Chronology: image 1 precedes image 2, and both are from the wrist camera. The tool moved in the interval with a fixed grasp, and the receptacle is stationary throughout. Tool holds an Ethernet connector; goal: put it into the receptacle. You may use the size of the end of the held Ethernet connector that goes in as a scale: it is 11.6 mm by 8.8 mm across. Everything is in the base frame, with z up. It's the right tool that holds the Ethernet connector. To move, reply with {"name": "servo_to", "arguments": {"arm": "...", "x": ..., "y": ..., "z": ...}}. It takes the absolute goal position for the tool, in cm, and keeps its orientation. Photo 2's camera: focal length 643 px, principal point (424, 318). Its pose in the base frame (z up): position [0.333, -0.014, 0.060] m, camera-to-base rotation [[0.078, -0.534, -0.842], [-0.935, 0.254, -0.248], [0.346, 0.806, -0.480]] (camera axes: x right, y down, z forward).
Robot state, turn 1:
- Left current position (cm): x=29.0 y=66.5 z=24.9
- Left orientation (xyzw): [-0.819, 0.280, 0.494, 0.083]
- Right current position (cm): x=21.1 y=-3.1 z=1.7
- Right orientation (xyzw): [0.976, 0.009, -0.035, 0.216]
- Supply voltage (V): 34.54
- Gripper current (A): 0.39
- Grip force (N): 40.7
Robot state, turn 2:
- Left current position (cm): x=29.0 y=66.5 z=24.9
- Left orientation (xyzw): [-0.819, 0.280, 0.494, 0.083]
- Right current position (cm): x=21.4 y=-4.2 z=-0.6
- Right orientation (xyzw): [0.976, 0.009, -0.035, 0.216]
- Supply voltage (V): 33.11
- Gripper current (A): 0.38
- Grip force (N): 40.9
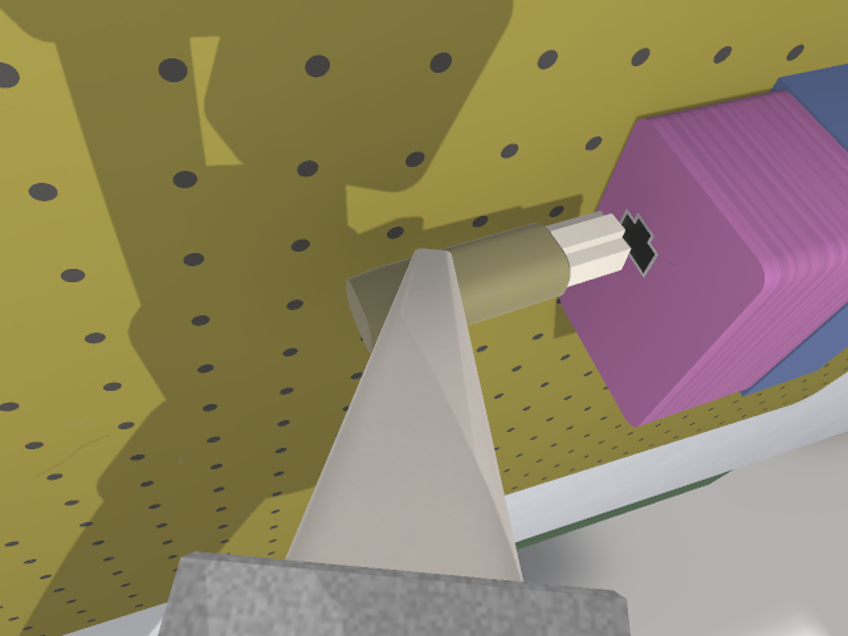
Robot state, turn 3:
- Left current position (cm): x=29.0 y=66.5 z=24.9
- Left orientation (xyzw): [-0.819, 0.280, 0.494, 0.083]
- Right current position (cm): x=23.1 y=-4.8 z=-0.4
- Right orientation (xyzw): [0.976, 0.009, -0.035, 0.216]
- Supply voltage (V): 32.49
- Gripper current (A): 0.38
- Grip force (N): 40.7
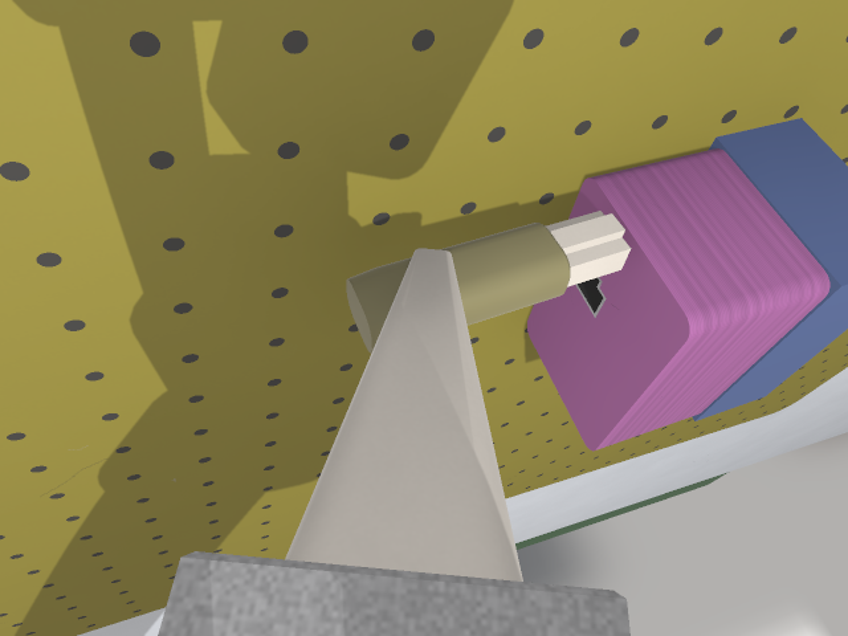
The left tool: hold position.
{"name": "servo_to", "arguments": {"arm": "left", "x": 29.0, "y": 66.5, "z": 24.9}}
